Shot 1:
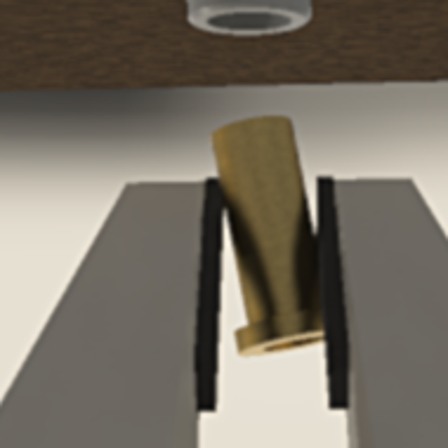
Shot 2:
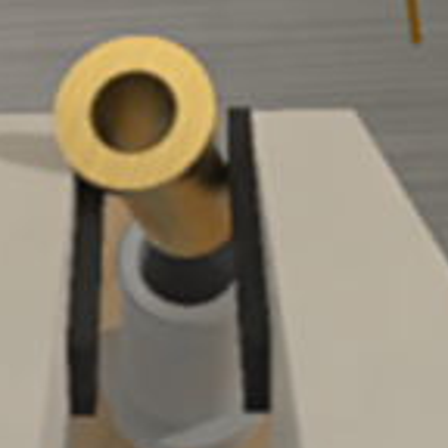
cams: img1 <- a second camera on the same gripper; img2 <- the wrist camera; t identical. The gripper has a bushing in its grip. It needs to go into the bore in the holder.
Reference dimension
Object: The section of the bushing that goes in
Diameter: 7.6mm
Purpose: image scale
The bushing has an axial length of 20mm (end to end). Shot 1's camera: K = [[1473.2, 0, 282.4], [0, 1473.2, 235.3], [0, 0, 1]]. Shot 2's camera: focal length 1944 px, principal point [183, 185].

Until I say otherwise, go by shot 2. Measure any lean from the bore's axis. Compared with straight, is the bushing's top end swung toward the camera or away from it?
The top end is swung toward the camera.
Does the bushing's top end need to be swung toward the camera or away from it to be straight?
The top end needs to be swung away from the camera.
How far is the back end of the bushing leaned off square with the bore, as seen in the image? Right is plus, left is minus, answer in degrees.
-10°
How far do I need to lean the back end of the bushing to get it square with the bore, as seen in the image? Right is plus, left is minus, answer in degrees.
10°
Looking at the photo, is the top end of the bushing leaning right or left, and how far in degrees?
Left, 10°
